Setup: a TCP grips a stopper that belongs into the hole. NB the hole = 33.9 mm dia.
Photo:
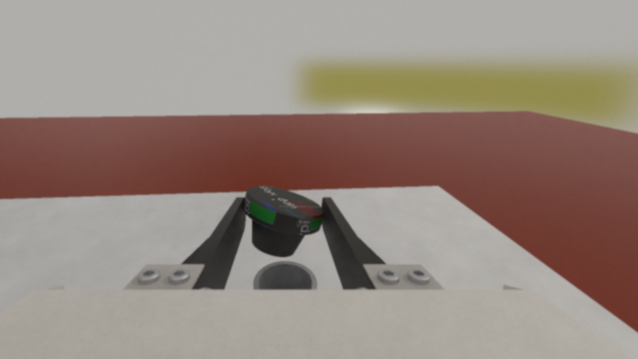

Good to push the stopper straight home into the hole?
Not yet. Tilt the stopper's tail end 15.3° left and 10.7° closer to the camera, pivoting on its lower end. Move the stopper 7.2 mm right. Then guide it straight in.

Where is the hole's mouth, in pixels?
(285, 281)

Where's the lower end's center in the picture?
(273, 245)

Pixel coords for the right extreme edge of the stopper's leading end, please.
(294, 250)

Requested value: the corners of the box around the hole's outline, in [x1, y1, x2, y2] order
[258, 263, 312, 303]

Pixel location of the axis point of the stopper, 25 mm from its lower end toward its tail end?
(284, 206)

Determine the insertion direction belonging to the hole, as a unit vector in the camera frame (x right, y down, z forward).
[0.00, 0.94, 0.34]

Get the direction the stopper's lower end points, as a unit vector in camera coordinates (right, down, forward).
[-0.26, 0.95, 0.15]

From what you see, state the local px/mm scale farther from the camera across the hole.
1.2

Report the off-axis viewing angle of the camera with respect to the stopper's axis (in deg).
65.4°

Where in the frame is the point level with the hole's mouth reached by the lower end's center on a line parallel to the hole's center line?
(273, 281)

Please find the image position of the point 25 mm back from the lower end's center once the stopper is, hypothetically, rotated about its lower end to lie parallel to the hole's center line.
(272, 208)
